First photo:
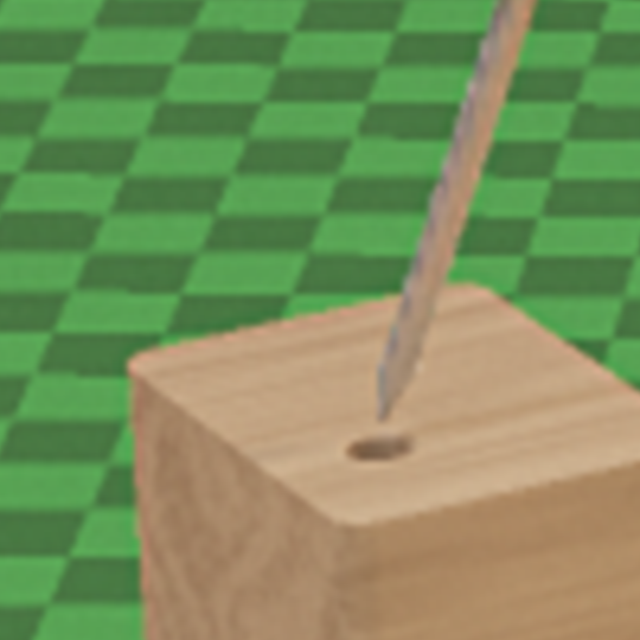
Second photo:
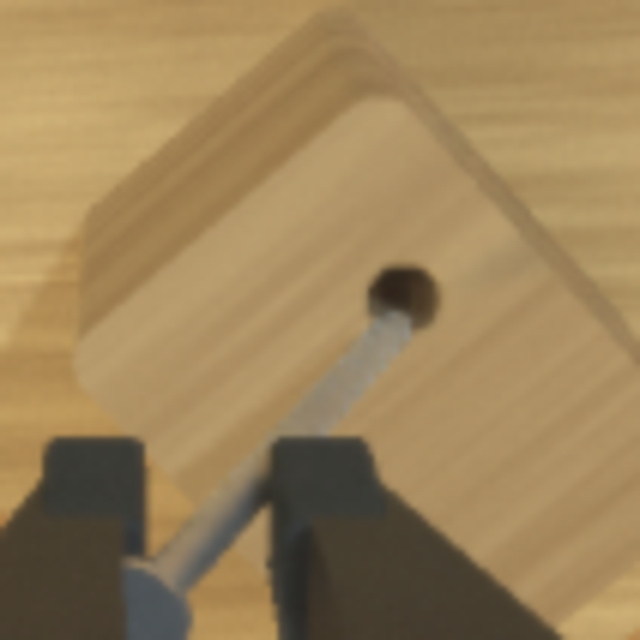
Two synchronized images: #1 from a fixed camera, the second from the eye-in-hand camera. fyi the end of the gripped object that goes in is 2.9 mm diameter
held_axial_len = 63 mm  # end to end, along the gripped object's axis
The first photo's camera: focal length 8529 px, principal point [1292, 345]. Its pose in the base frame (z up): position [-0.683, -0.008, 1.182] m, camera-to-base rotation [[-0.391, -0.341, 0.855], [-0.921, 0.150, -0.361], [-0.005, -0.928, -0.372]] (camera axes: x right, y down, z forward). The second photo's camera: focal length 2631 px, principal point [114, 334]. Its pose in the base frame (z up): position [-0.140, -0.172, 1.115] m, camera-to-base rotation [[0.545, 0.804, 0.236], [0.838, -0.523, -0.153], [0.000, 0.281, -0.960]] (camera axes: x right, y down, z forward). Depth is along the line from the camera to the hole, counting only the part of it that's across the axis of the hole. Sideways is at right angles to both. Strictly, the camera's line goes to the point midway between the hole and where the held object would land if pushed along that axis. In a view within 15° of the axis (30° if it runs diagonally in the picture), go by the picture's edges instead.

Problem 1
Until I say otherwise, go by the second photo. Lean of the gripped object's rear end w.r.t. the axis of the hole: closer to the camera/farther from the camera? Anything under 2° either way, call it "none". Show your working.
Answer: Tip at [405, 315]
50 mm back along its center line: [203, 539]
If it were straight, that would be at [501, 561]
The difference has a component of 106.1 px closer to the camera
At about 16.61 px/mm, that's 106.1 / 16.61 = 6.4 mm
Its rear end leans asin(6.4 / 50) = 7° that way, so its tip points farther from the camera
Final answer: closer
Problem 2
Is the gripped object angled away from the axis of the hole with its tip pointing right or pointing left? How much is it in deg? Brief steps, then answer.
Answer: Tip at [405, 315]
50 mm back along its center line: [203, 539]
If it were straight, that would be at [501, 561]
The difference has a component of 270.9 px left
At about 17.86 px/mm, that's 270.9 / 17.86 = 15.2 mm
Its rear end leans asin(15.2 / 50) = 18° that way, so its tip points right
Final answer: right, 18°
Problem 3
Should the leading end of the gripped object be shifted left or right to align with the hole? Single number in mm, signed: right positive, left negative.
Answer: 0.3
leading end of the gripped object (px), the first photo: [380, 420]
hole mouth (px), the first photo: [378, 445]
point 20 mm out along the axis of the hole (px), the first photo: [367, 207]
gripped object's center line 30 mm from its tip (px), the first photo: [487, 88]
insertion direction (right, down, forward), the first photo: [0.01, 0.93, 0.37]
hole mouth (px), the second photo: [404, 301]
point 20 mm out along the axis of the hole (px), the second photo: [436, 380]
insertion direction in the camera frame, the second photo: [0.00, -0.28, 0.96]
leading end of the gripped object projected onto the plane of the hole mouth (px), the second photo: [403, 309]
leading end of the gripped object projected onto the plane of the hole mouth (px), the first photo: [382, 442]
